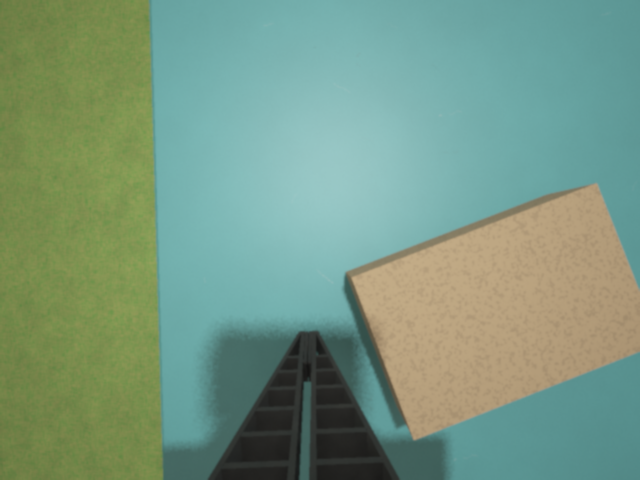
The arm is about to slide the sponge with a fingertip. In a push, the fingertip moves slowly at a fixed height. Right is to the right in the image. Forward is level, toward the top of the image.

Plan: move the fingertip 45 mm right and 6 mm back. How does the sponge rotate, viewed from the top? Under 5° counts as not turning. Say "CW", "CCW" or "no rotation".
CCW

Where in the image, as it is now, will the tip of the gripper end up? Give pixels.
(406, 351)

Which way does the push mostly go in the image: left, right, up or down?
right
